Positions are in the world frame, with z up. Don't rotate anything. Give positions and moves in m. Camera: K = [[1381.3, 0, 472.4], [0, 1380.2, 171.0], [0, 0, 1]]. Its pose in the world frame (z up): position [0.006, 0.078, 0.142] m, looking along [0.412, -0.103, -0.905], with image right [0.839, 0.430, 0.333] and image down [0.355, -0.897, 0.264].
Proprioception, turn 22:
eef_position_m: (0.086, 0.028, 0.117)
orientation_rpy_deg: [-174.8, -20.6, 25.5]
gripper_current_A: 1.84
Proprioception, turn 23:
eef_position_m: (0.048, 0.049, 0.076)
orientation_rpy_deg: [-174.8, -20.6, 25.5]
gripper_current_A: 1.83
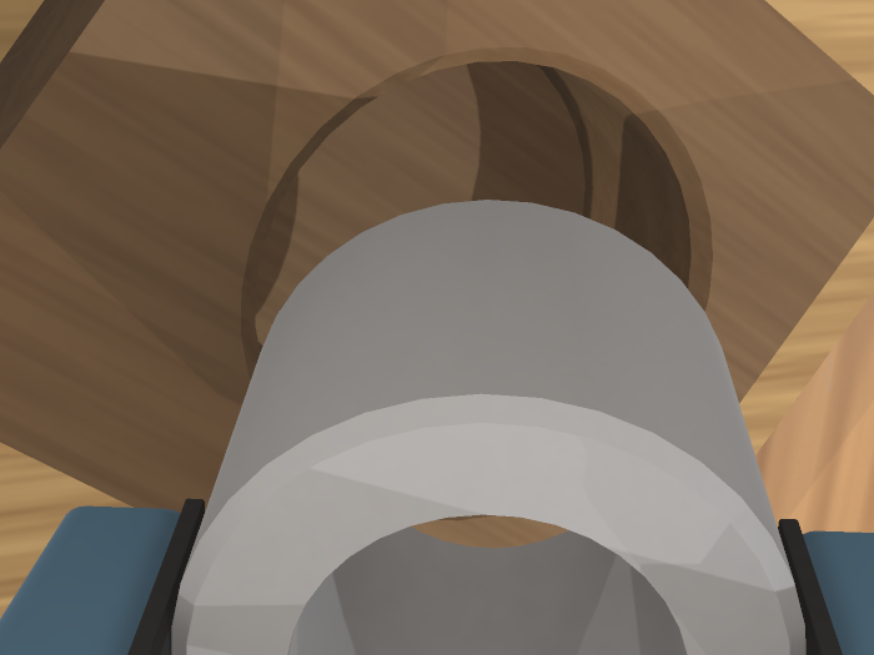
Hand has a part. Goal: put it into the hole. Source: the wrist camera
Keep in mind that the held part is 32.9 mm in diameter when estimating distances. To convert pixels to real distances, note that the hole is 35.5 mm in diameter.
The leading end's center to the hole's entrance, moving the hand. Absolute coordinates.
(0.049, 0.055, 0.065)
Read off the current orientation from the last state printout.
[-174.8, -20.6, 25.5]
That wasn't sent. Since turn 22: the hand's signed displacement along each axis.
(-0.038, 0.021, -0.041)
